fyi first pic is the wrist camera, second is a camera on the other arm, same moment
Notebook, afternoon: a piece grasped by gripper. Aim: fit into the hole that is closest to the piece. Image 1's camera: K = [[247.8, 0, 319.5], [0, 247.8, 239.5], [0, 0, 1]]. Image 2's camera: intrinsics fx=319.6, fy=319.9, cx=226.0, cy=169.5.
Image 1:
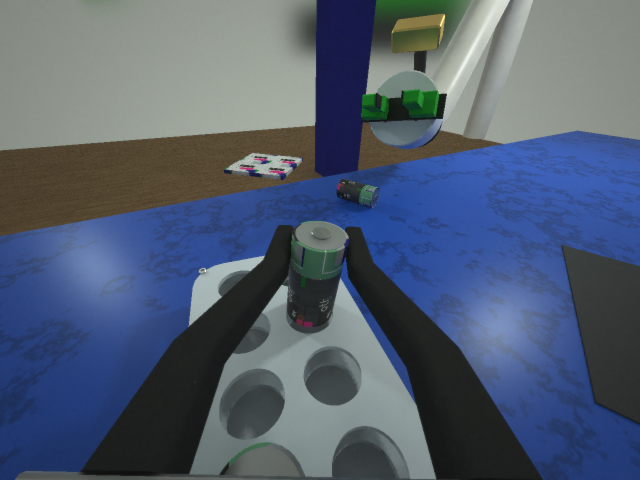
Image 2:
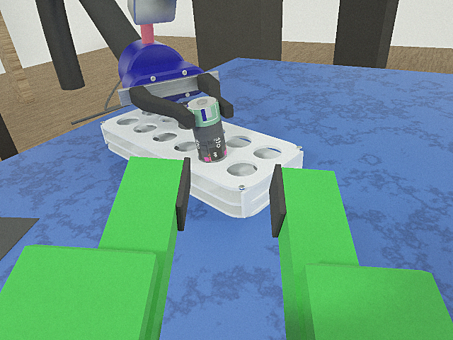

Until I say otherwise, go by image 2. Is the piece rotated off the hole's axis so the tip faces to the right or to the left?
right
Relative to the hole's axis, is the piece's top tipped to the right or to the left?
left
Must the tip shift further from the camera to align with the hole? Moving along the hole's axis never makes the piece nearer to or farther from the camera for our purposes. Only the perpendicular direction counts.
yes
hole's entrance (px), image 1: (309, 313)
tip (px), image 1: (309, 308)
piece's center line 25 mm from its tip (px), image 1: (314, 275)
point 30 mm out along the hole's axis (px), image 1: (309, 273)
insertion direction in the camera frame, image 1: [-0.02, 0.83, 0.56]
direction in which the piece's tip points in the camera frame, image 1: [-0.13, 0.82, 0.56]
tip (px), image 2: (212, 153)
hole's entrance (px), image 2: (212, 155)
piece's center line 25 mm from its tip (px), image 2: (207, 129)
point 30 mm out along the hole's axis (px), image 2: (209, 125)
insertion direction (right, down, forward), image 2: [0.06, 0.85, 0.52]
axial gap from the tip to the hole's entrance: 2.7 mm
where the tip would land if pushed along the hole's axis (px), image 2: (213, 156)
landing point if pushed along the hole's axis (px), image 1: (309, 311)
